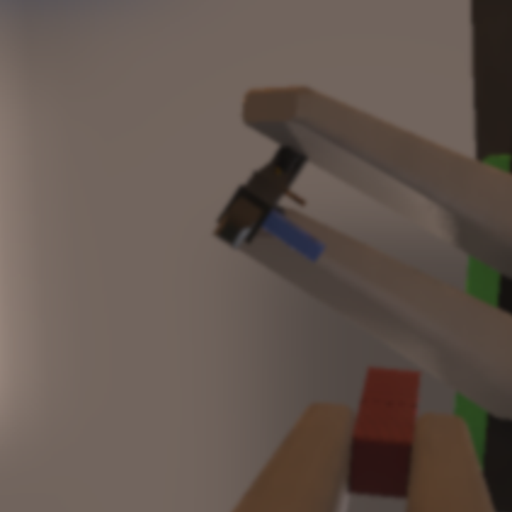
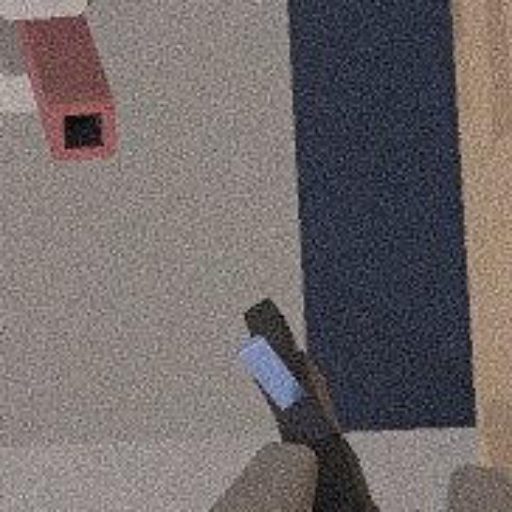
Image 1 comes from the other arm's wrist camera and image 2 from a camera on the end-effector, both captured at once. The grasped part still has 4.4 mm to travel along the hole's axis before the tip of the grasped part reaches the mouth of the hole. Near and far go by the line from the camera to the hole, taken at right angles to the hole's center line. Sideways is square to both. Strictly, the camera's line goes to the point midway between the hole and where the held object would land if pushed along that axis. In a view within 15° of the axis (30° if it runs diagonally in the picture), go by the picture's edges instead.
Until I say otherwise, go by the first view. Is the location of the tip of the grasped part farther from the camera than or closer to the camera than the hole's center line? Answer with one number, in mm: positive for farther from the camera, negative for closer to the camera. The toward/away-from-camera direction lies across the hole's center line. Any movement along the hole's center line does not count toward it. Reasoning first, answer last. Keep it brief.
The first view: tip at (229, 233), hole at (392, 393)
The second view: tip at (261, 309), hole at (83, 131)
Let g be the gap along the axis, d the offset away from the first view's camera, and s the offset to the right in the first view
s ≈ -27.3 mm
In the first view it looks 16.9 mm out along the axis: 0.32 g - 0.92 d - 0.23 s = 16.9
In the second view it looks 24.3 mm out along the axis: 0.53 g + 0.1 d - 0.84 s = 24.3
Solving: g = 4.5 mm, d = -10.0 mm
Answer: -10.0
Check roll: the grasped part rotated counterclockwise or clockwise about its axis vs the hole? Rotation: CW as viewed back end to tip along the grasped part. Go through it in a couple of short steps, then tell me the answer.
Across its tip, its midline runs from (222, 228) to (236, 237)
Matched to the hole, that would run from (221, 232) to (237, 233)
So it's rolled about 30° counterclockwise
Answer: counterclockwise
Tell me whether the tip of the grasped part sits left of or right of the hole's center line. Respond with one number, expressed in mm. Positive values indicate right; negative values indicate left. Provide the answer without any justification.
-27.3
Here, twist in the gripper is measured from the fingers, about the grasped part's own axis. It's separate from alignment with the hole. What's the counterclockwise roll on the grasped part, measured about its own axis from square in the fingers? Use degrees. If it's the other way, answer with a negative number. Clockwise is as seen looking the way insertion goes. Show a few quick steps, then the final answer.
Across its tip, its midline runs from (222, 228) to (236, 237)
Square in the fingers, that would run from (221, 232) to (237, 233)
So it's rolled about 30° counterclockwise
Answer: +30
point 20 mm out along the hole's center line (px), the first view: (399, 350)
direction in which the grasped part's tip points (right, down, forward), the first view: [-0.07, 0.29, -0.95]
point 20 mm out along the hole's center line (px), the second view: (118, 242)
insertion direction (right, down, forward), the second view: [-0.30, -0.65, 0.70]
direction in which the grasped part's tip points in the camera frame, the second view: [-0.30, -0.65, 0.70]
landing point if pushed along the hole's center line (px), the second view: (251, 286)
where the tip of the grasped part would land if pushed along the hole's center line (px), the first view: (223, 240)
